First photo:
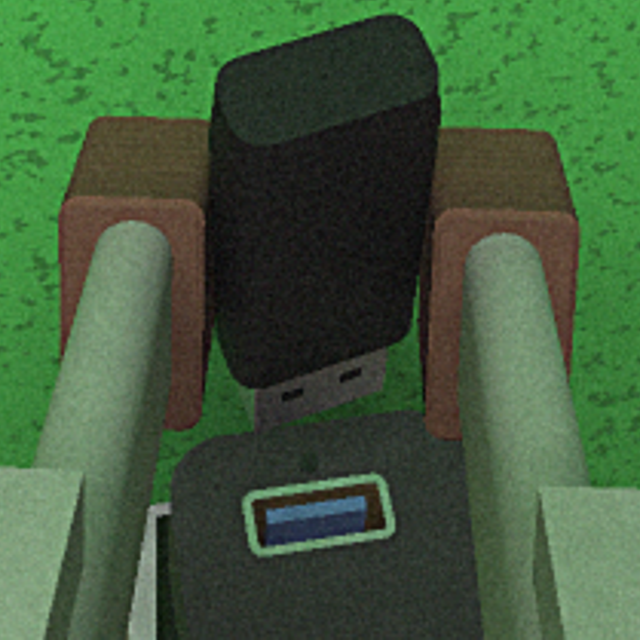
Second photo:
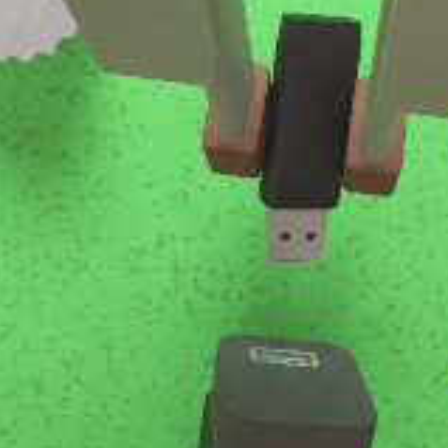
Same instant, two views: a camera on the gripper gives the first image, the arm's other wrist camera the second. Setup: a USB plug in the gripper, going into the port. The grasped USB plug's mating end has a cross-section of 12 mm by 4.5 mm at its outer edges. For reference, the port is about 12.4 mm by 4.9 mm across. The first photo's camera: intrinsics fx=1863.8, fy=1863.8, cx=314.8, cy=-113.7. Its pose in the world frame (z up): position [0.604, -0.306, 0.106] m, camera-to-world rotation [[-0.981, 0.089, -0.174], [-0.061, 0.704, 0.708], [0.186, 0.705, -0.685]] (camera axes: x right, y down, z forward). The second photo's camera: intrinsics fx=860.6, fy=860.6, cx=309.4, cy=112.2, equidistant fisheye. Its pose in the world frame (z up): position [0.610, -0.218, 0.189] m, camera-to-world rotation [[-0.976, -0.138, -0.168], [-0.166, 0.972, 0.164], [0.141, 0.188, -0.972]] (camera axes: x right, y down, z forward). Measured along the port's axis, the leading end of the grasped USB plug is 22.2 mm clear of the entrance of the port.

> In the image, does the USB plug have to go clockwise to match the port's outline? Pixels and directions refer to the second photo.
Yes.

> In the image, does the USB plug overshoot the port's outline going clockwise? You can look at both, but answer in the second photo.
No.

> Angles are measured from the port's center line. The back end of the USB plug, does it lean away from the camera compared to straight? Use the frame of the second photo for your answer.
No

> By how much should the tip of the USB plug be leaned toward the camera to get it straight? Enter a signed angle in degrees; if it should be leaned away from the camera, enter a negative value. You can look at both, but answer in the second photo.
5.5°

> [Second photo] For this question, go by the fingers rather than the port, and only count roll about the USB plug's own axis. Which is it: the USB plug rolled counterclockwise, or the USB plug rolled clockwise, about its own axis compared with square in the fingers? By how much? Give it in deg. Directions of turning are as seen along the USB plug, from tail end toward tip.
22.3° counterclockwise

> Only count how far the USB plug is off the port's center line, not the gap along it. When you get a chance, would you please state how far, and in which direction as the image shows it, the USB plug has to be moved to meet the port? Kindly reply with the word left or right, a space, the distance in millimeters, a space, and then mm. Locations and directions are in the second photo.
right 2.1 mm

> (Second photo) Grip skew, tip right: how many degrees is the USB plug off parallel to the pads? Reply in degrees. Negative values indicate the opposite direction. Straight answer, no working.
-0.6

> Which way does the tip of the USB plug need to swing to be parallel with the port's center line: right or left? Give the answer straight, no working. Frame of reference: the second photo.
Left

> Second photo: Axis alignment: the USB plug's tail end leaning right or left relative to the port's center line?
Left
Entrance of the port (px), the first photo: (318, 514)
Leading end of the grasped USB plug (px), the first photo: (310, 389)
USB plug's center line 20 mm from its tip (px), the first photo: (316, 281)
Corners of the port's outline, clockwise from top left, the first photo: (250, 500), (376, 481), (387, 528), (259, 548)
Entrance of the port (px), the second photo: (284, 357)
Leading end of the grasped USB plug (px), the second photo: (291, 257)
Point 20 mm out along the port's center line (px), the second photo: (299, 269)
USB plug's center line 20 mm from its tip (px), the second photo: (303, 164)
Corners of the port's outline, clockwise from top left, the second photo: (254, 349), (311, 354), (314, 365), (256, 359)
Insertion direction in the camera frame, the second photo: [-0.17, 0.97, 0.16]
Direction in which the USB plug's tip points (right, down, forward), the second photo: [-0.13, 0.96, 0.26]
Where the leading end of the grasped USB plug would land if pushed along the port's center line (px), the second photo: (274, 354)
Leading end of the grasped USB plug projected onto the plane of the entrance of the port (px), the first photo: (296, 509)

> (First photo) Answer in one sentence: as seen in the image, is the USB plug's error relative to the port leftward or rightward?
Its error is leftward.

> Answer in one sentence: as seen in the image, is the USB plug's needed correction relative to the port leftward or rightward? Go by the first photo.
Its needed correction is rightward.

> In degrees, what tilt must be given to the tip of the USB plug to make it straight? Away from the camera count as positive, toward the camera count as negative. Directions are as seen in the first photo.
-5.7°
